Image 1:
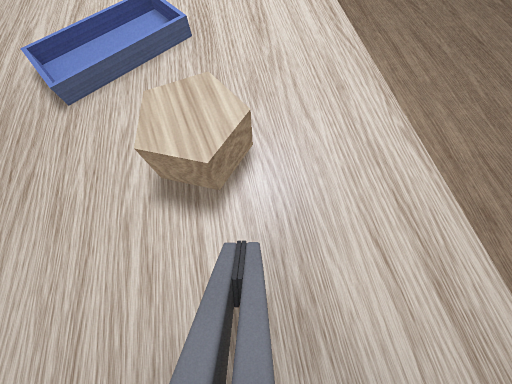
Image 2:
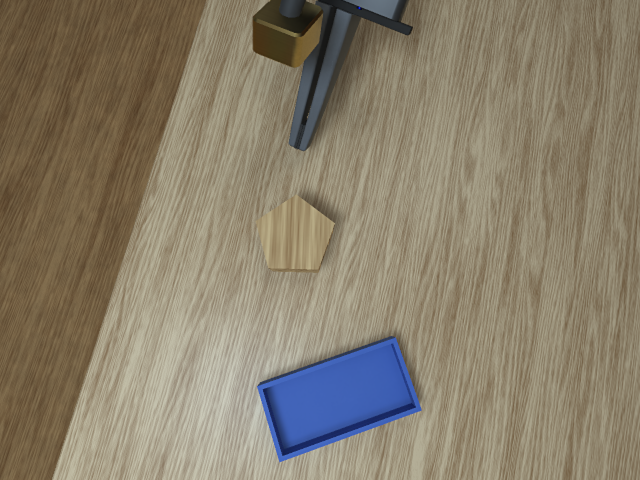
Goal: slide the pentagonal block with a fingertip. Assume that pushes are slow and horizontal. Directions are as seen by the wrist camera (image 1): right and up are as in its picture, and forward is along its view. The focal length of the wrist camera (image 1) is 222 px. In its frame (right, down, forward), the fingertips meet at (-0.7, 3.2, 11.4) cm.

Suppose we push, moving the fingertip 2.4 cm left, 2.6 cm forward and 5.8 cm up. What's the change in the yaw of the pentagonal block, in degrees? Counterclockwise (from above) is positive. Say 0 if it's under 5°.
0

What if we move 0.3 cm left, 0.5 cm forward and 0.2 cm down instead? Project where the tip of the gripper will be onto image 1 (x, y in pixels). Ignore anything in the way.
(238, 254)

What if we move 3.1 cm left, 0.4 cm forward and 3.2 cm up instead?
(184, 191)
